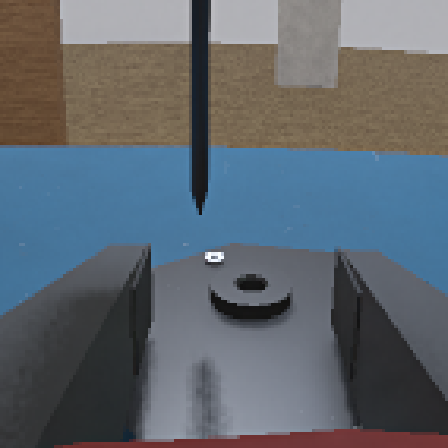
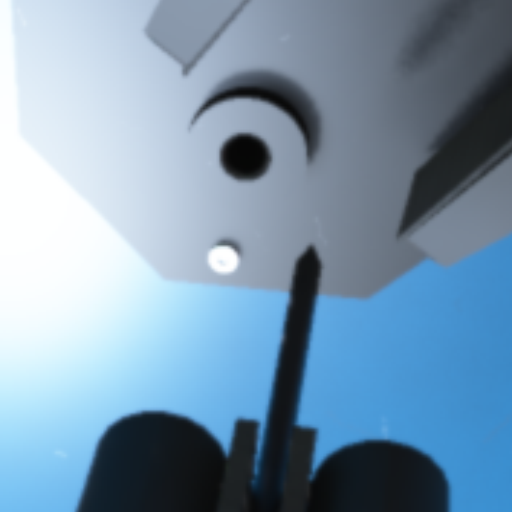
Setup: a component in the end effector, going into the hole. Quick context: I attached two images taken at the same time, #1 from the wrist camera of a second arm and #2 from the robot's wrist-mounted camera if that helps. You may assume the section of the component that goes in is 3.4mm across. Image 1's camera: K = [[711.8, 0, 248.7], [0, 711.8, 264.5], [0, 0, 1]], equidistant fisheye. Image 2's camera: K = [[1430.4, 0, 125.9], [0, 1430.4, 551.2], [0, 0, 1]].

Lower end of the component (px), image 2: [312, 245]
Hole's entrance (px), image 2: [245, 157]
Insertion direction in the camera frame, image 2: [0.18, -0.66, 0.73]

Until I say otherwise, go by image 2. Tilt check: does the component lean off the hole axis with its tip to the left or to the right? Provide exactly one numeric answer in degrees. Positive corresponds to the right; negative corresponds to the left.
0

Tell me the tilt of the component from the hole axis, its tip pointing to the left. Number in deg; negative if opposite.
0
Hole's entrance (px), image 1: [251, 283]
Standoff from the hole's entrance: 17.3 mm
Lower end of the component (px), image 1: [199, 214]
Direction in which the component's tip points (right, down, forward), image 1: [-0.03, 0.88, 0.48]

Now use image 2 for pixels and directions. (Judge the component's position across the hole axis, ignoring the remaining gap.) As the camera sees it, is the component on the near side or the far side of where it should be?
the far side

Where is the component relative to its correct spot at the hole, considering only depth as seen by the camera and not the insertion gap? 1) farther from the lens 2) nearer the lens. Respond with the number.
1
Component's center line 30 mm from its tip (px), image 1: [200, 57]
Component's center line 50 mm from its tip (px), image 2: [269, 491]
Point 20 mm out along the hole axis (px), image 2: [226, 230]
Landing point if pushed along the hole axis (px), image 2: [322, 181]
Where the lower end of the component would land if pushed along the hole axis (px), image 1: [200, 293]

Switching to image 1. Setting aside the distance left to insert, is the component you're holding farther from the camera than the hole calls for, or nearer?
Nearer

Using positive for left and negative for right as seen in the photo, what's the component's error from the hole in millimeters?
+10.3 mm

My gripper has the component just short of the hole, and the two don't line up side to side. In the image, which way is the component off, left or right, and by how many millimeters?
Left, 10.3 mm
